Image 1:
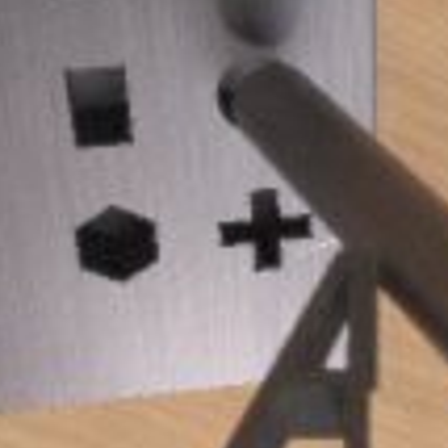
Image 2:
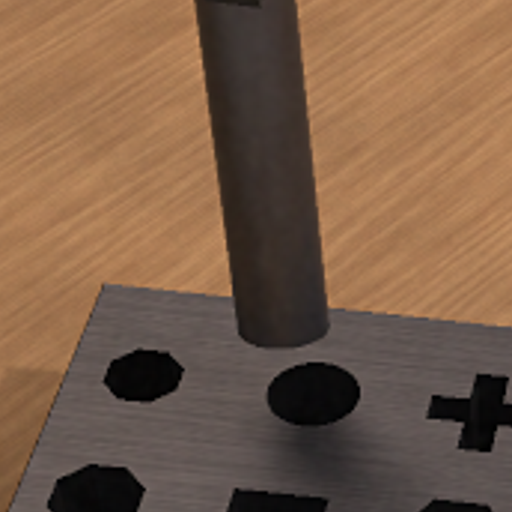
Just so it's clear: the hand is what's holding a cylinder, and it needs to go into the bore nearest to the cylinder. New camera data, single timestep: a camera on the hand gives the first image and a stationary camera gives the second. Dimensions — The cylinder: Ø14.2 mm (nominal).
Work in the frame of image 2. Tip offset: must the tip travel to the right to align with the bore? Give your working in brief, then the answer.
Tip at (283, 327), bore at (313, 394)
Gap along the axis ≈ 12.4 mm
Pushed straight in, it lands at (292, 386)
Its miss has a component of 19.9 px to the left
Scale that way ≈ 6.34 px/mm
Offset = 19.9 / 6.34 = 3.1 mm
So: yes
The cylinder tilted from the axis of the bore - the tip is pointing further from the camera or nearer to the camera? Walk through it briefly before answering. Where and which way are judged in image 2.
Tip at (283, 327)
50 mm back along its center line: (246, 10)
If it were straight, that would be at (243, 49)
The difference has a component of 46.1 px further from the camera
At about 4.21 px/mm, that's 46.1 / 4.21 = 11.0 mm
Its rear end leans asin(11.0 / 50) = 13° that way, so its tip points nearer to the camera
So: nearer
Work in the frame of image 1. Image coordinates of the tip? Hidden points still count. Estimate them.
(273, 103)
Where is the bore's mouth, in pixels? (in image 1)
(258, 95)
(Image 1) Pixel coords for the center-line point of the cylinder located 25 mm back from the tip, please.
(329, 160)
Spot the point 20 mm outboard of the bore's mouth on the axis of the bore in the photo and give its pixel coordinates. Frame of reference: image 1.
(273, 144)
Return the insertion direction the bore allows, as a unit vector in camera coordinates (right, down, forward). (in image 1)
[-0.20, -0.53, 0.83]
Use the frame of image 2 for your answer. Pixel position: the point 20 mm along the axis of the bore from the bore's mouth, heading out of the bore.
(300, 296)
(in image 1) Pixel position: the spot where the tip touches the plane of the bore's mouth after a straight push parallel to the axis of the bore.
(264, 74)
